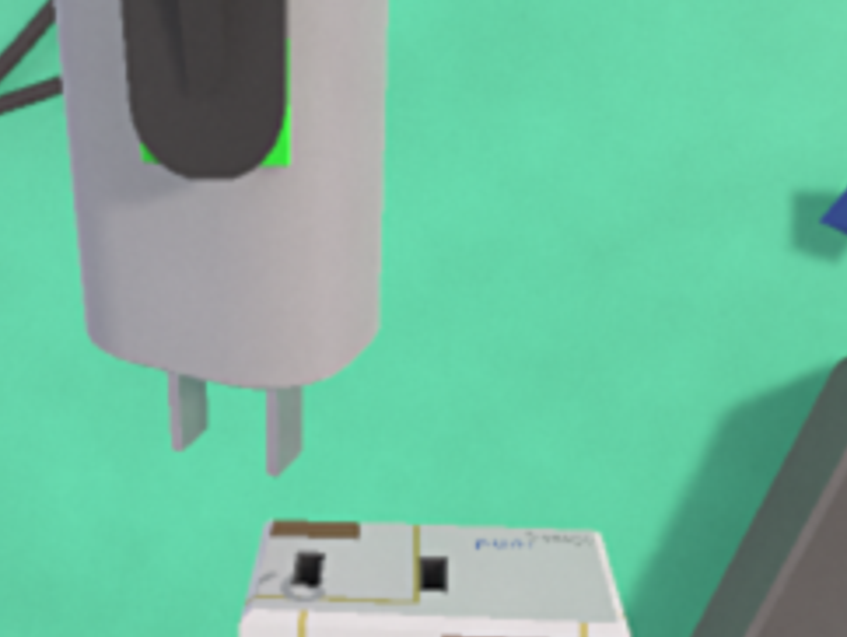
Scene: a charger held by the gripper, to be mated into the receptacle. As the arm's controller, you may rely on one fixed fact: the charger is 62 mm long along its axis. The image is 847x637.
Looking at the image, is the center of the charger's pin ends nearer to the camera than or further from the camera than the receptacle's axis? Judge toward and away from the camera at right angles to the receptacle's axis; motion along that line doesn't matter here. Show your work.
Leading end at (237, 453), receptacle at (370, 571)
Gap along the axis ≈ 2.7 mm
Pushed straight in, it lands at (237, 473)
Its miss has a component of 96.9 px further from the camera
Scale that way ≈ 3.86 px/mm
Offset = 96.9 / 3.86 = 25.1 mm
Final answer: further
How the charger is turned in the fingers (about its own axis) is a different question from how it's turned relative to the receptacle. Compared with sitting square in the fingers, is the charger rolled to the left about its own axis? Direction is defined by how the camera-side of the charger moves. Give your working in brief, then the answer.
Across its leading end, its midline runs from (185, 439) to (290, 466)
Square in the fingers, that would run from (177, 450) to (296, 455)
So it's rolled about 21° to the left
Final answer: yes
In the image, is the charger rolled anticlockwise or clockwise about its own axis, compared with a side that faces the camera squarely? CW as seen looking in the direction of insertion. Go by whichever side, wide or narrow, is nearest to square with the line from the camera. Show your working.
Across its leading end, its midline runs from (185, 439) to (290, 466)
Square to the camera, that would run from (176, 455) to (296, 451)
So it's rolled about 29° clockwise
Final answer: clockwise
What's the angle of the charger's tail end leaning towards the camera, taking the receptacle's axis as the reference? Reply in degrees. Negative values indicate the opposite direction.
9
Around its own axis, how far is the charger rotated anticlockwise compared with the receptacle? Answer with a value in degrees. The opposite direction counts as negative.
-21
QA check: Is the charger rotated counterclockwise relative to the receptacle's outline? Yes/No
No
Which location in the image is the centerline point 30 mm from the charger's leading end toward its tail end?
(229, 214)
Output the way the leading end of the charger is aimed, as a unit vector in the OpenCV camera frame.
[0.00, 0.86, 0.51]
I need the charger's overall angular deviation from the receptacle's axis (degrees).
9°
